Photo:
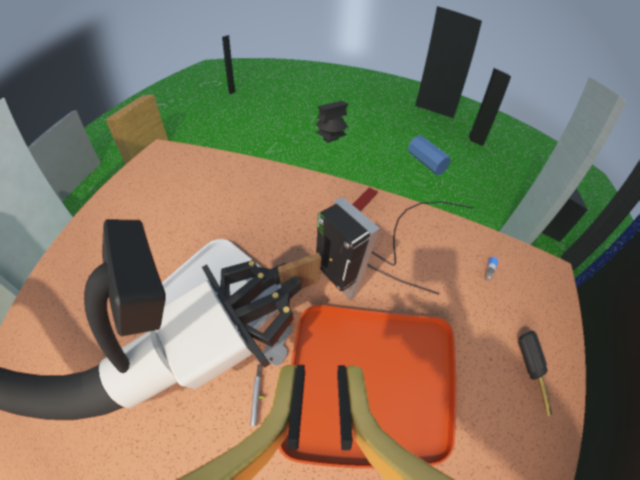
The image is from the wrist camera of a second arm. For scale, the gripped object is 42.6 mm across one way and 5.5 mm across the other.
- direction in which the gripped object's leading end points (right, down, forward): [0.90, -0.32, 0.29]
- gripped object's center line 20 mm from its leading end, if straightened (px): [300, 280]

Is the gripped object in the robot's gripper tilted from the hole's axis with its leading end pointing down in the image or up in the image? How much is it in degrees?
12 degrees down

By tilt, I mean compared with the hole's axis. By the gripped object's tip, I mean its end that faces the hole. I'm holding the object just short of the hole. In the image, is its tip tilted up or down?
Down
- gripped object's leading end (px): [318, 268]
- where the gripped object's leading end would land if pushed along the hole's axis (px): [325, 264]
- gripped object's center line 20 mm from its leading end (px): [297, 276]

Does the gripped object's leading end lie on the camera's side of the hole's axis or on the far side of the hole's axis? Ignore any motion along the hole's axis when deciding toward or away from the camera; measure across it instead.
far side
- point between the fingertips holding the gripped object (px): [293, 275]
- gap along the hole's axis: 7 mm

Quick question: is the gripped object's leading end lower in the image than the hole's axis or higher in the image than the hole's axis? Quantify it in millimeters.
7 mm lower

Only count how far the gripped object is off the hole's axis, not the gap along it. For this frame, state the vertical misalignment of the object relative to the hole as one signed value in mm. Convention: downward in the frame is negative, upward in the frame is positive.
-7 mm

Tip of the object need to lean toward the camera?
No

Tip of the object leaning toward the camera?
Yes
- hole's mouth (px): [325, 254]
